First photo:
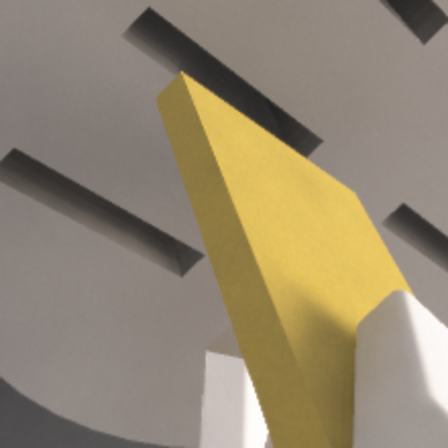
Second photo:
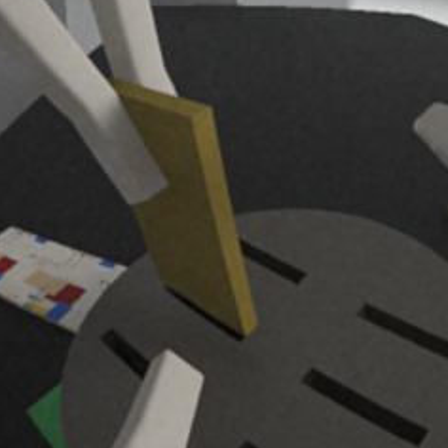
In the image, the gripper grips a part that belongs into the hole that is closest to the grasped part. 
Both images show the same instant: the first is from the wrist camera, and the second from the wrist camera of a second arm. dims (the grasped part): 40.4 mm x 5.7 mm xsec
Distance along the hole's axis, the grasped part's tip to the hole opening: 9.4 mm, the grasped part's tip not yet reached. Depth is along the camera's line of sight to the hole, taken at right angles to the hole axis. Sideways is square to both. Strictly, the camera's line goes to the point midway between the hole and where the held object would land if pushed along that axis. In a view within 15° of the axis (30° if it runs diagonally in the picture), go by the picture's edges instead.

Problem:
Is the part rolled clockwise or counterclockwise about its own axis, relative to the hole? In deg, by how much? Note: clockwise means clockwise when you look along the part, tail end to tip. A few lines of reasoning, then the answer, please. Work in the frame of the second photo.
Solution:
Across its tip, its midline runs from [200, 307] to [211, 296]
Matched to the hole, that would run from [199, 307] to [211, 296]
So it's rolled about 1° counterclockwise
Final answer: Counterclockwise, 1°
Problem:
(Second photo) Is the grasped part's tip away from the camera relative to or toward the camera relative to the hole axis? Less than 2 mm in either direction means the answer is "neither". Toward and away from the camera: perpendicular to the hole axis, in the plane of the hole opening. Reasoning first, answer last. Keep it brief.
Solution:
The second photo: tip at [205, 302], hole at [203, 308]
The first photo: tip at [263, 149], hole at [231, 93]
Let g be the gap along the axis, d the offset away from the second photo's camera, and s the offset to the right in the second photo
s ≈ 1.5 mm
In the second photo it looks 1.7 mm out along the axis: 0.65 g + 0.76 d - 0.01 s = 1.7
In the first photo it looks 10.2 mm out along the axis: 0.56 g - 0.83 d + 0.08 s = 10.2
Solving: g = 9.4 mm, d = -5.8 mm
Final answer: Toward
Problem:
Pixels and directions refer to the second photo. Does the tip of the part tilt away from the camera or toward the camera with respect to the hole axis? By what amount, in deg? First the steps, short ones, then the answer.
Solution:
If it were straight, the part would be seen about 41° from end-on
It's seen about 41° from end-on
Its tail end leans 41 - 41 = 0°
Final answer: 0°
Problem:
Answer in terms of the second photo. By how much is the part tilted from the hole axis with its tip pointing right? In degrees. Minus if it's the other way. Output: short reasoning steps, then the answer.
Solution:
Tip at [205, 302]
50 mm back along its center line: [167, 180]
If it were straight, that would be at [167, 180]
The difference has a component of 0.0 px left
At about 3.76 px/mm, that's 0.0 / 3.76 = 0.0 mm
Its tail end leans asin(0.0 / 50) = 0° that way
Final answer: 0
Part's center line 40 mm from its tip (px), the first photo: [346, 323]
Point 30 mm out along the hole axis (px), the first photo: [282, 202]
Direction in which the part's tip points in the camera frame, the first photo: [-0.36, -0.57, 0.74]
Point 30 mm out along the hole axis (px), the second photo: [183, 248]
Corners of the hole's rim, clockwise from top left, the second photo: [160, 287], [173, 277], [252, 330], [239, 343]
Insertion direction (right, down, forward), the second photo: [0.08, 0.83, 0.55]
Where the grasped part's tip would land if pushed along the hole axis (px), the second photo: [211, 318]
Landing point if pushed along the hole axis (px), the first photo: [248, 118]
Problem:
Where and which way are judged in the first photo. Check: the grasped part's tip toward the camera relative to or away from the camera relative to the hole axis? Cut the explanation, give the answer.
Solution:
Away
